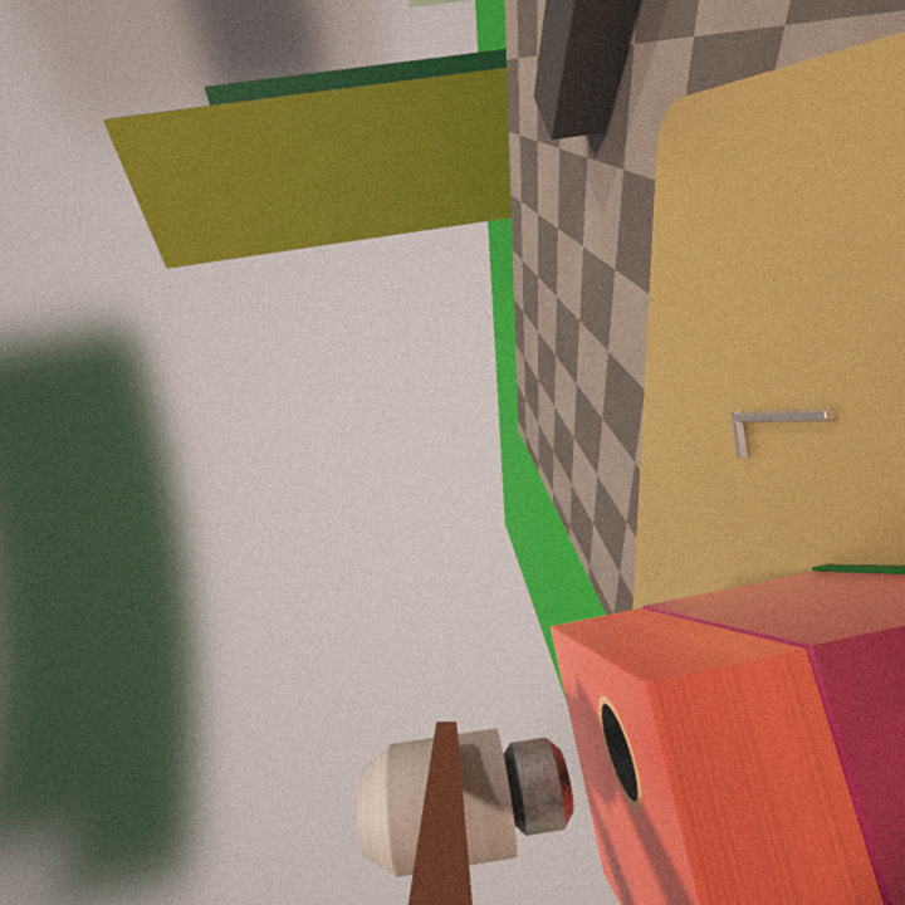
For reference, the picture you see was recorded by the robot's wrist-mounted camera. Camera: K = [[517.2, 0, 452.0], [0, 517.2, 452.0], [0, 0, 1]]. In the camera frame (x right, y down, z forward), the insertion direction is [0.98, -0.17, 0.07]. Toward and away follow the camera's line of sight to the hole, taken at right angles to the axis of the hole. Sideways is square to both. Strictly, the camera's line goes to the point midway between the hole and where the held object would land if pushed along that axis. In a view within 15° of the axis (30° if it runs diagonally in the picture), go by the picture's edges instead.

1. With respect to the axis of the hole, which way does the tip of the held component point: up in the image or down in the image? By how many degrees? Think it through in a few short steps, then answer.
Tip at (565, 779)
30 mm back along its center line: (437, 799)
If it were straight, that would be at (438, 808)
The difference has a component of 8.6 px up in the image
At about 5.25 px/mm, that's 8.6 / 5.25 = 1.6 mm
Its rear end leans asin(1.6 / 30) = 3° that way, so its tip points down in the image
=> Down, 3°
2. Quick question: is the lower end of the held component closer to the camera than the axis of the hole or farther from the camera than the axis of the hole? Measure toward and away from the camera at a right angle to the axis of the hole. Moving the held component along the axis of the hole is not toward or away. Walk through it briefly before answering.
Tip at (565, 779), hole at (618, 750)
Gap along the axis ≈ 11.1 mm
Pushed straight in, it lands at (611, 769)
Its miss has a component of 12.1 px farther from the camera
Scale that way ≈ 1.01 px/mm
Offset = 12.1 / 1.01 = 12.0 mm
=> Farther
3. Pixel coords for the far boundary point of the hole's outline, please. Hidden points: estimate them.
(609, 752)
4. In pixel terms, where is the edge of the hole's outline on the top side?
(603, 703)
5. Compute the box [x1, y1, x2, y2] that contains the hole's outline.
[601, 703, 638, 801]
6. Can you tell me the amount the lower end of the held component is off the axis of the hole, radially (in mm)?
12.4 mm
